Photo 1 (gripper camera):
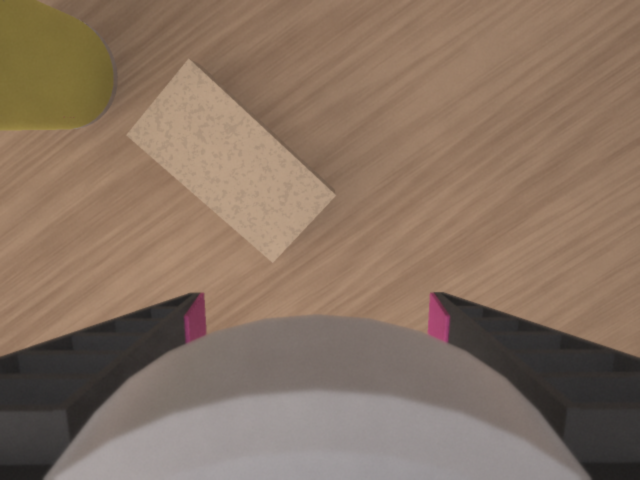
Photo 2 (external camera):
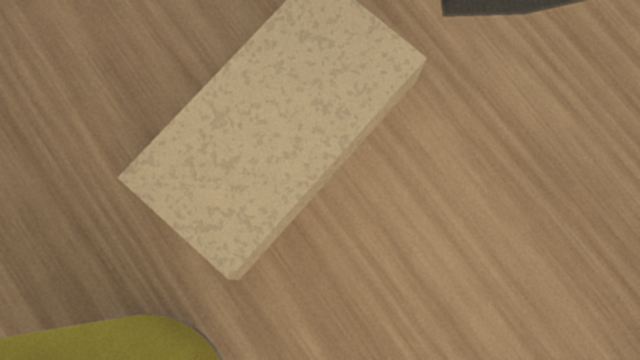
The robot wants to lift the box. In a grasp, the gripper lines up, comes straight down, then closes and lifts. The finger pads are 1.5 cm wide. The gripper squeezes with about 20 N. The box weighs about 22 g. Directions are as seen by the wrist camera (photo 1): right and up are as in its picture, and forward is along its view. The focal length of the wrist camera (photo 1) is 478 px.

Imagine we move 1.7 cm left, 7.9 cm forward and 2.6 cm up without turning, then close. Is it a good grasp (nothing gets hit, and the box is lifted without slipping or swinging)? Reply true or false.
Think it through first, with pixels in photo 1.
Open fingertips: (209, 237) and (358, 237)
Their height above the table: 1.2 cm
Way in: clear.
The fingers overlap it by 1.1 cm from their tips.
They meet a corner or a slope.
That's too steep for friction to hold.
Answer: false

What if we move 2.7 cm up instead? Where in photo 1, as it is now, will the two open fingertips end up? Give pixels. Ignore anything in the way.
(205, 232) and (428, 232)
